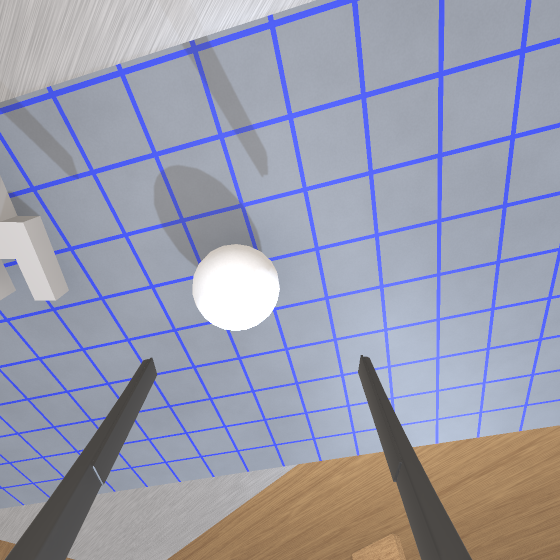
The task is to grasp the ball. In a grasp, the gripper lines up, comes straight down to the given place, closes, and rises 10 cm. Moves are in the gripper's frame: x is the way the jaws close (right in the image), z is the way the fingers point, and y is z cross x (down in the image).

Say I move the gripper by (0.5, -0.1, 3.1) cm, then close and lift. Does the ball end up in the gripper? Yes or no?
No
